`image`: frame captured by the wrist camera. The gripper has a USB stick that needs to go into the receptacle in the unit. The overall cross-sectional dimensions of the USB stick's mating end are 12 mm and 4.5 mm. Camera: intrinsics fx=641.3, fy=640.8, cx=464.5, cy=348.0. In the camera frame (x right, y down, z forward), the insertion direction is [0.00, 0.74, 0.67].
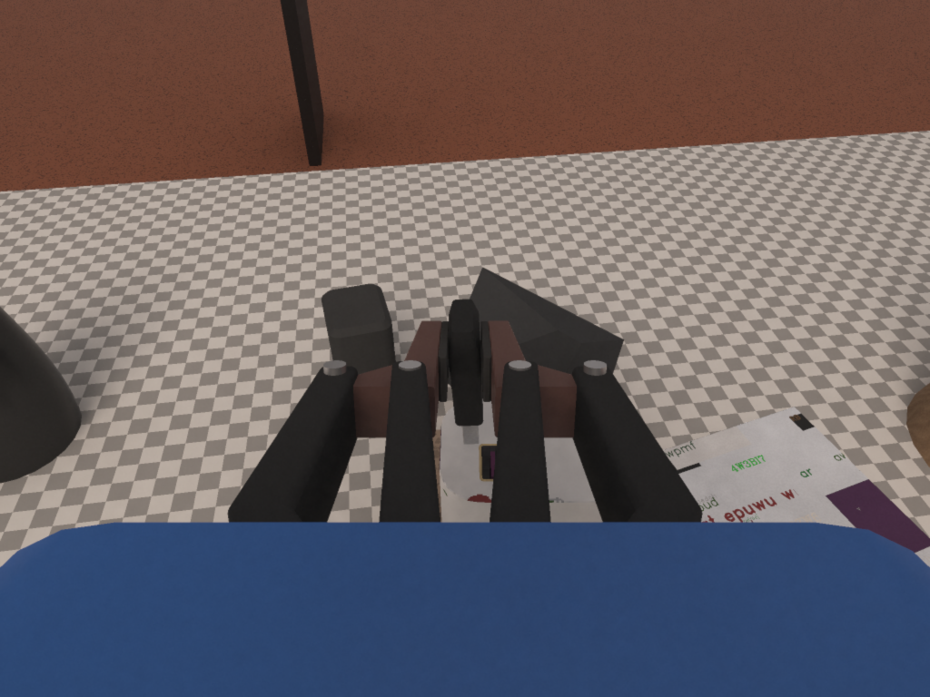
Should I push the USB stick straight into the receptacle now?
Not yet. Tilt the USB stick's top 3 degrees to the right and 4 degrees away from the viewer, pivoting on its tip. Shift the USB stick 6 mm to the right and 3 mm toward the viewer. Then guide it straight in.
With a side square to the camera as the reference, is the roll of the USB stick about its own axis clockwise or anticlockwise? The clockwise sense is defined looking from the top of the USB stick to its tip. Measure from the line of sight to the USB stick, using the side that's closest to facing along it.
Clockwise
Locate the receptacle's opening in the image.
[490, 462]
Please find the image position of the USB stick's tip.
[471, 427]
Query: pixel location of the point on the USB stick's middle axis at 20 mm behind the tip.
[467, 383]
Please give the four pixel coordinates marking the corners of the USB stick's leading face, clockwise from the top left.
[463, 412], [478, 411], [479, 444], [463, 444]
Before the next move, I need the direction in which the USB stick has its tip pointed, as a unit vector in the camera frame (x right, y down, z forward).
[0.05, 0.70, 0.72]
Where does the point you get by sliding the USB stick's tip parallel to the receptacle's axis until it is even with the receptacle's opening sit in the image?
[470, 453]
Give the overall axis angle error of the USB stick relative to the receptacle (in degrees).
5
